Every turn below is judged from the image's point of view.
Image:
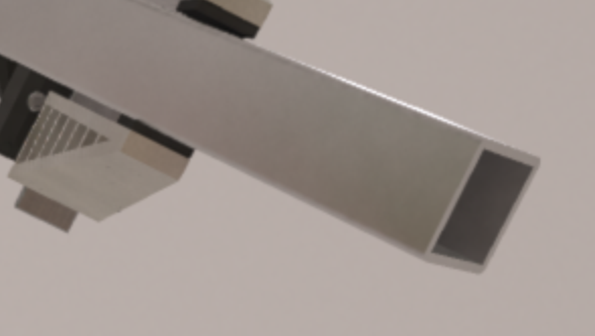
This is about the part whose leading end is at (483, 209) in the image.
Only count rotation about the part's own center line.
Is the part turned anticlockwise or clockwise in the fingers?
anticlockwise
